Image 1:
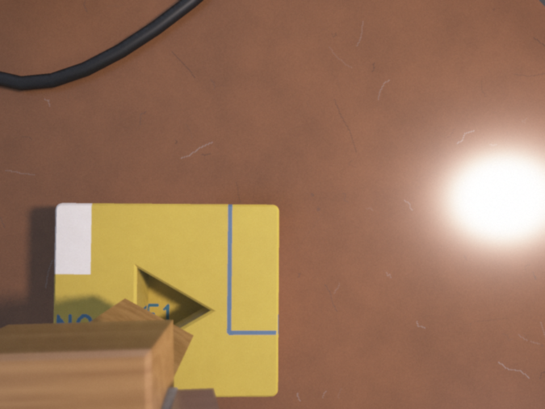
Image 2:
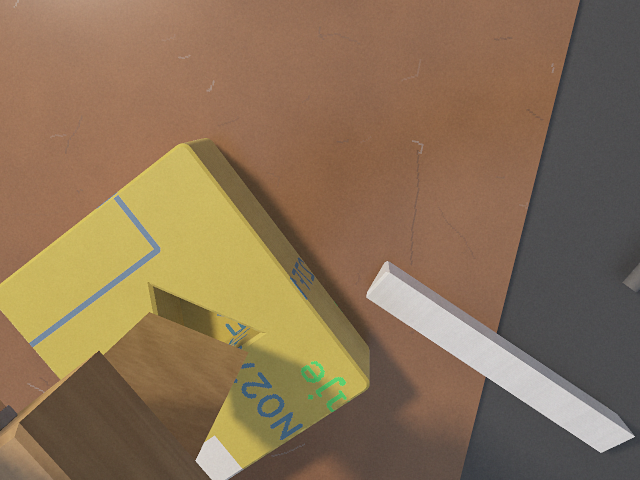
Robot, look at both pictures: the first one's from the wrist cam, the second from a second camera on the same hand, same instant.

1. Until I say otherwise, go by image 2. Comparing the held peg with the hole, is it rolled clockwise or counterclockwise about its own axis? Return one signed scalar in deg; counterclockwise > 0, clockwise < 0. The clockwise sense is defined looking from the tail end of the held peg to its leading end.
2

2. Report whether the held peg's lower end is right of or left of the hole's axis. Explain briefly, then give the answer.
Leading end at [188, 358], hole at [194, 339]
Gap along the axis ≈ 19.8 mm
Pushed straight in, it lands at [207, 331]
Its miss has a component of 14.2 px right
Scale that way ≈ 3.38 px/mm
Offset = 14.2 / 3.38 = 4.2 mm
=> right

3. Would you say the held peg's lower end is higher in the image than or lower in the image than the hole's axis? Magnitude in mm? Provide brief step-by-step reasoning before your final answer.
Leading end at [188, 358], hole at [194, 339]
Gap along the axis ≈ 19.8 mm
Pushed straight in, it lands at [207, 331]
Its miss has a component of 8.7 px up in the image
Scale that way ≈ 3.23 px/mm
Offset = 8.7 / 3.23 = 2.7 mm
=> higher, 2.7 mm
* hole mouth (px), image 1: [160, 310]
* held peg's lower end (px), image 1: [148, 336]
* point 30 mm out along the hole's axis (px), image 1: [142, 329]
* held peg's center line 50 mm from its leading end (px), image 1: [102, 391]
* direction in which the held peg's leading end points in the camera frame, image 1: [-0.05, 0.02, 1.00]
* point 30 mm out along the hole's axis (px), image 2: [160, 385]
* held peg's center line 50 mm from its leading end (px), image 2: [110, 468]
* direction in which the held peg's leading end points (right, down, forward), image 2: [0.07, -0.21, 0.98]
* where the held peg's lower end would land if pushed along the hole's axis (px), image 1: [159, 323]
